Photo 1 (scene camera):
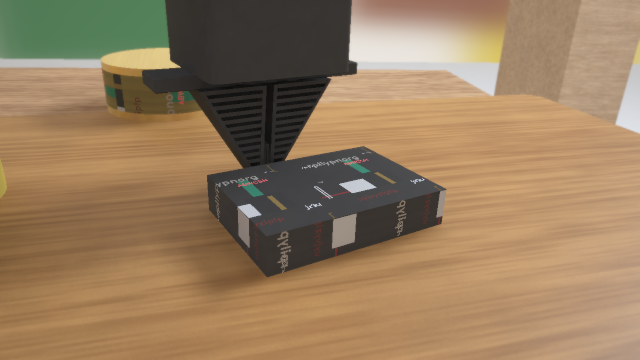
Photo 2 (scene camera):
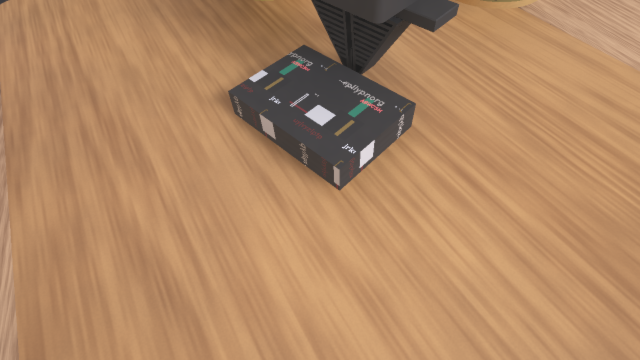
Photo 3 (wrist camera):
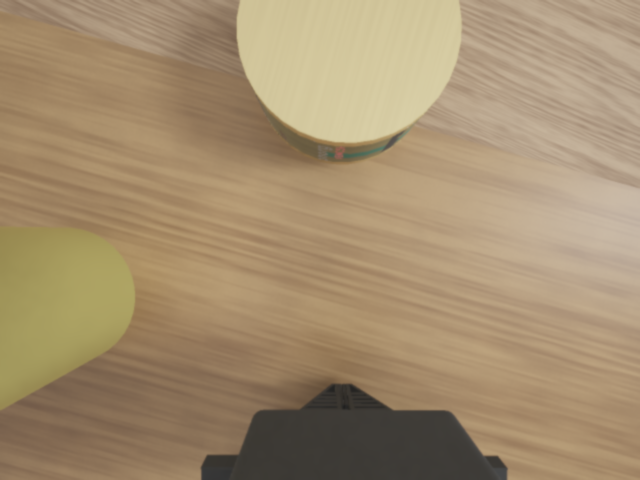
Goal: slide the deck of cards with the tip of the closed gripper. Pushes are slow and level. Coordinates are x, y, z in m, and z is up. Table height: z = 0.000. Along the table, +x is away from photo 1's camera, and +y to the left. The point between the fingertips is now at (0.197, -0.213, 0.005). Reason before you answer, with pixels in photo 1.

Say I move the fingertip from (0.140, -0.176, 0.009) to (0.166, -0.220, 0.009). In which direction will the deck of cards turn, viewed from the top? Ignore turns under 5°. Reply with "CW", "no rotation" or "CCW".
Center of mass: (324, 199)
Path: (145, 219) to (268, 192)
Looking along the push, its line passes 0.016 m left of the center of mass.
Pushing on the left turns it clockwise.
Answer: CW
